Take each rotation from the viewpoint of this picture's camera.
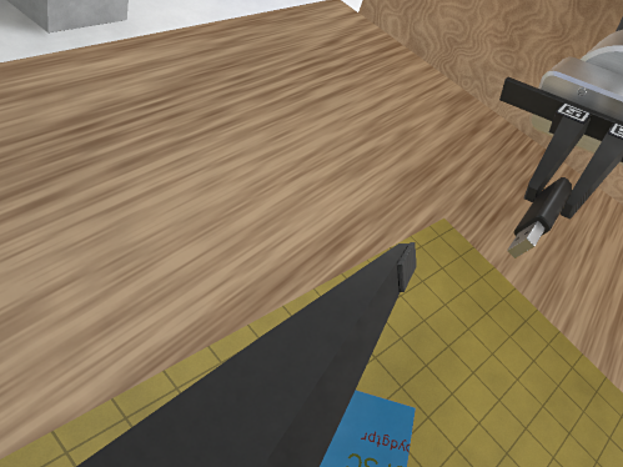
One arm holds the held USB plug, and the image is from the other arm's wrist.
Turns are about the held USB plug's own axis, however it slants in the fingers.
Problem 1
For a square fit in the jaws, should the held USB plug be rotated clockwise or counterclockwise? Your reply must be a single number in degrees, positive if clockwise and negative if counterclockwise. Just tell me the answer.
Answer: -29
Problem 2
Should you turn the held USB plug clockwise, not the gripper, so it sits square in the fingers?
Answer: No
